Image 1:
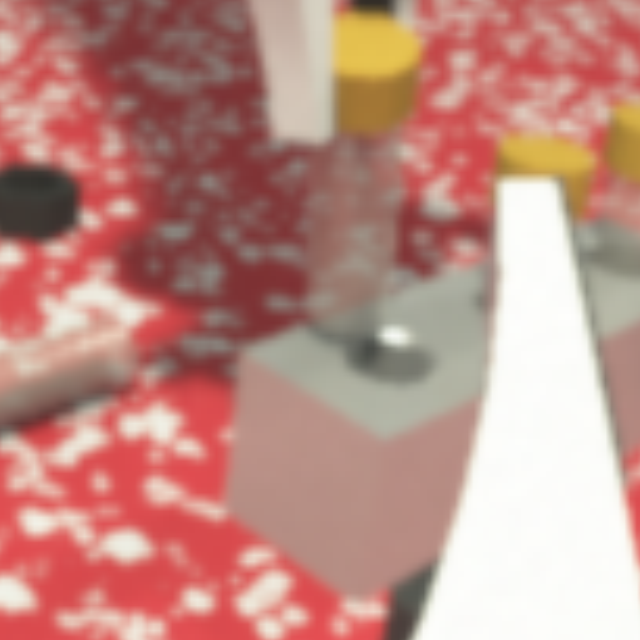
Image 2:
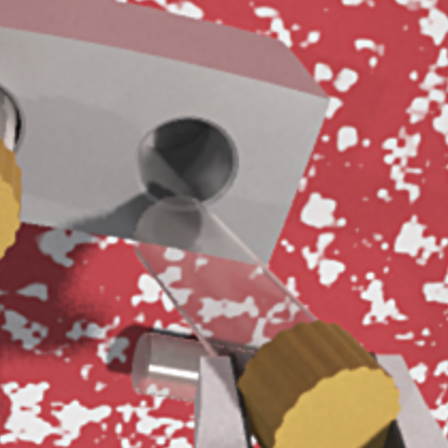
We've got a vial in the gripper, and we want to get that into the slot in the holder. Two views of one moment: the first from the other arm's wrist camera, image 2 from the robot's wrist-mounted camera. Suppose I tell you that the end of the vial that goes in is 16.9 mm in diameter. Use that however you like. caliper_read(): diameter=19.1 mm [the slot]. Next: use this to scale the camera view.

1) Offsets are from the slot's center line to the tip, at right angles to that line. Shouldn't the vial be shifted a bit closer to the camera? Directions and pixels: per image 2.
Yes

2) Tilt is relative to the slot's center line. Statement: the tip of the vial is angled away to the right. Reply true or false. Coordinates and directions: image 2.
false

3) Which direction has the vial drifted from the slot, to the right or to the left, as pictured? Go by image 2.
It has drifted to the left.

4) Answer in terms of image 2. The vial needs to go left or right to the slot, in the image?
Right

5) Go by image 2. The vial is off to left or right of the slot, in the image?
Left
